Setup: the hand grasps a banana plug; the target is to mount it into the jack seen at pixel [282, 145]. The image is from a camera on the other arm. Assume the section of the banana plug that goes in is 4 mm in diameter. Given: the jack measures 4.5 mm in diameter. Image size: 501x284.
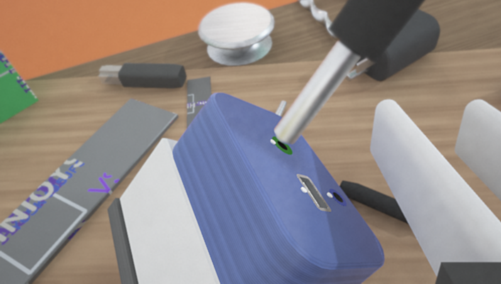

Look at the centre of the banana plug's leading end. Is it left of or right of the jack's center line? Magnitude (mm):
1.0 mm left
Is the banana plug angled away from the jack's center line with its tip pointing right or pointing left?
Right
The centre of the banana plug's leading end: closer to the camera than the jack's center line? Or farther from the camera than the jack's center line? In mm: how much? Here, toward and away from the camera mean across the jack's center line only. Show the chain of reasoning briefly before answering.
Tip at [282, 138], jack at [282, 145]
Gap along the axis ≈ 23.8 mm
Pushed straight in, it lands at [203, 230]
Its miss has a component of 105.4 px closer to the camera
Scale that way ≈ 1.7 px/mm
Offset = 105.4 / 1.7 = 62.0 mm
Answer: 62.0 mm closer
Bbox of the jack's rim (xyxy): [277, 140, 287, 150]
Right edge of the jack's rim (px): [287, 149]
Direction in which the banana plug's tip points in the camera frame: [-0.53, 0.74, 0.41]
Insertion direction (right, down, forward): [-0.60, 0.72, 0.35]
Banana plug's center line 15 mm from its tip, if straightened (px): [345, 65]
